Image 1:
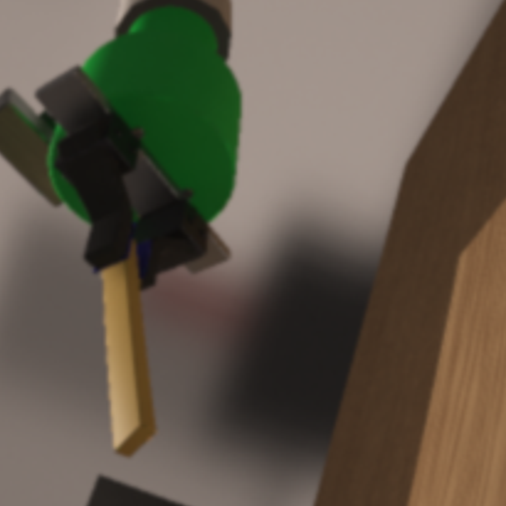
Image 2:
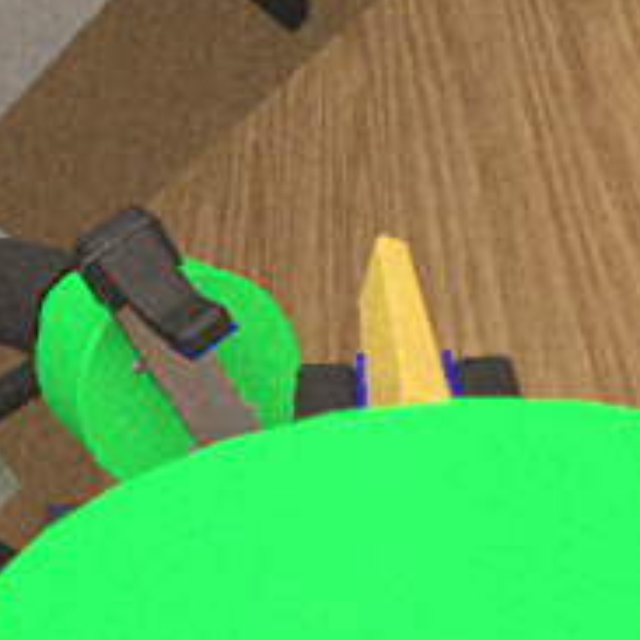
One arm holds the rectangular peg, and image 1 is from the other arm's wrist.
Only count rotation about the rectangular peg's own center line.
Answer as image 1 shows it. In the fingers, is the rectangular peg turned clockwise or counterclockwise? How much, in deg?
18 degrees counterclockwise

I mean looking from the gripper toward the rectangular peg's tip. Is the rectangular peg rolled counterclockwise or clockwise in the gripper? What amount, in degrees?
18 degrees clockwise
